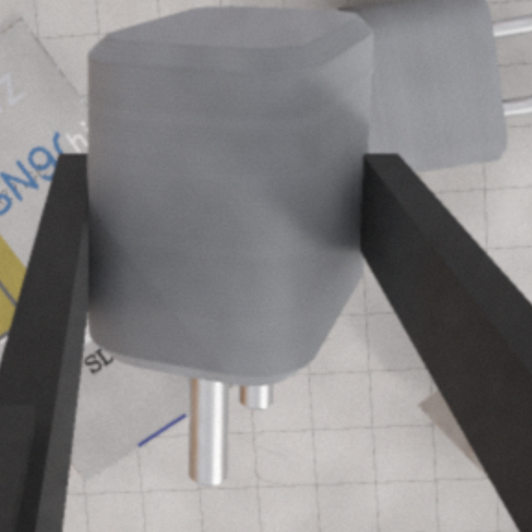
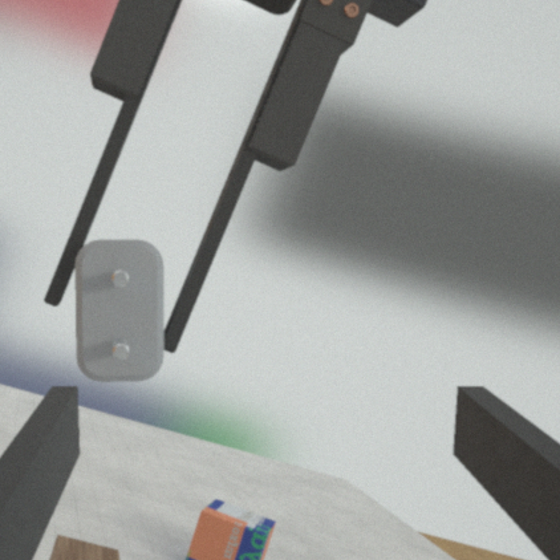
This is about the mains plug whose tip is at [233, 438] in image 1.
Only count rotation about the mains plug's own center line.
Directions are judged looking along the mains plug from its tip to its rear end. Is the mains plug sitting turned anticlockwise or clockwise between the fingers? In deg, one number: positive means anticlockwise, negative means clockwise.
22

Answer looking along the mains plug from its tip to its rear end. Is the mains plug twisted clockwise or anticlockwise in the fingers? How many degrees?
22° anticlockwise

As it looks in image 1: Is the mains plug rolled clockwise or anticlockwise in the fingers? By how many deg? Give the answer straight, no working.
22° clockwise

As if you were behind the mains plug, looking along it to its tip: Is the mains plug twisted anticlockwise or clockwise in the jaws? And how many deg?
22° clockwise

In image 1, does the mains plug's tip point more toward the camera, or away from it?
Away
